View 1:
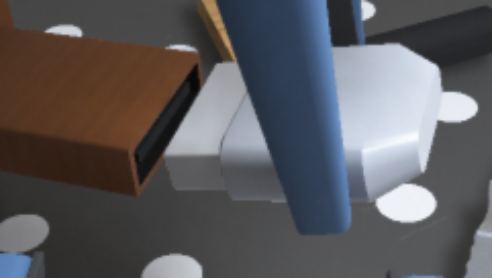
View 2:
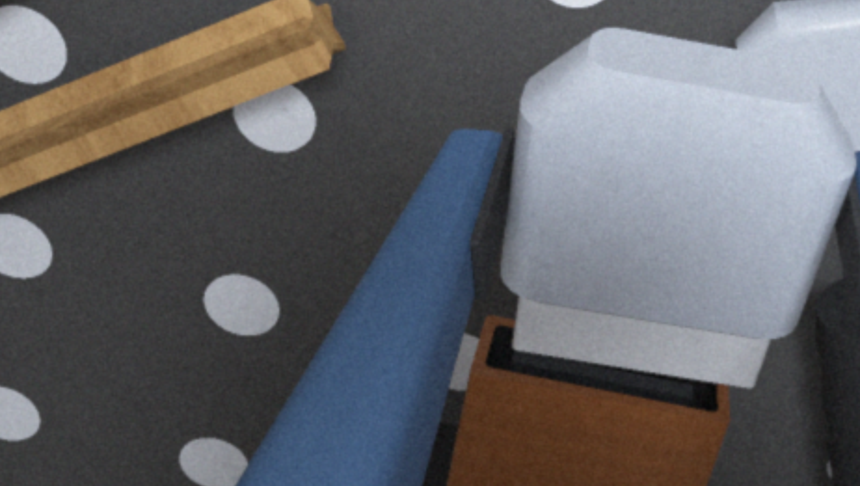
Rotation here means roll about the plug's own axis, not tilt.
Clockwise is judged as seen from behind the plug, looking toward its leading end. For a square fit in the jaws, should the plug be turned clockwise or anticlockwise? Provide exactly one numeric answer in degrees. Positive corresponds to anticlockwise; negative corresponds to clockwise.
+1
